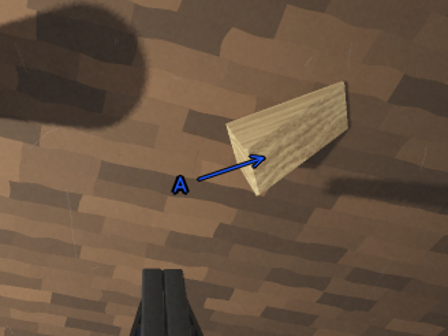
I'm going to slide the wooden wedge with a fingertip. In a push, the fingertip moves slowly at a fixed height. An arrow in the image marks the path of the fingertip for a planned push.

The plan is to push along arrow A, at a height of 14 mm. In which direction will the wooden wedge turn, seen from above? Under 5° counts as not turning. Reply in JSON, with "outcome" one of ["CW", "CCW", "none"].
{"outcome": "CCW"}
